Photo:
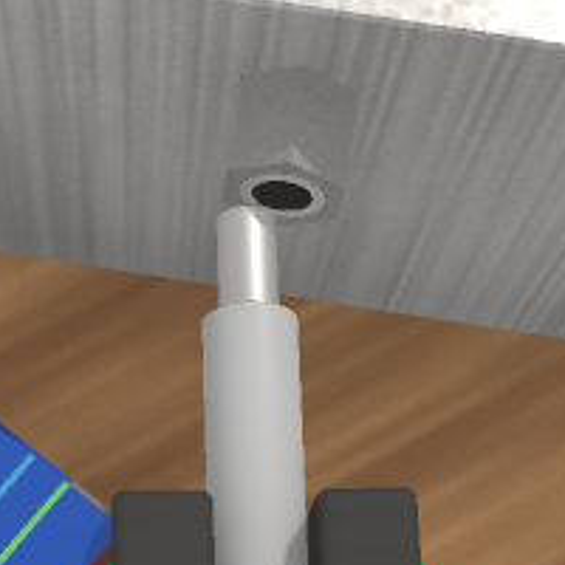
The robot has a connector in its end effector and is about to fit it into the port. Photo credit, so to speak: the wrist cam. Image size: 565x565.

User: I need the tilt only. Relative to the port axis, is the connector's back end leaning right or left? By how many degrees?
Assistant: Right, 10°
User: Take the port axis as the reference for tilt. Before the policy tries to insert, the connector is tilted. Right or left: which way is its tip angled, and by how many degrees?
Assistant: Left, 10 degrees
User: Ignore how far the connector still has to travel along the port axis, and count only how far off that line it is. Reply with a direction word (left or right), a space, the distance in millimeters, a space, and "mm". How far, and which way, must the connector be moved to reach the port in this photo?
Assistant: right 3.1 mm
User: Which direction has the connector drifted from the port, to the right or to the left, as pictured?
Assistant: It has drifted to the left.
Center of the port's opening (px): [282, 195]
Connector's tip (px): [245, 212]
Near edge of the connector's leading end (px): [247, 202]
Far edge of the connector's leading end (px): [244, 222]
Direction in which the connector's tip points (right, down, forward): [-0.01, -0.97, 0.26]
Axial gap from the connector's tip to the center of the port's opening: 0.20 cm
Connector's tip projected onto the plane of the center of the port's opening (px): [248, 193]
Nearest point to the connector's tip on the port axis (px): [279, 215]
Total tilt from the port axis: 10°
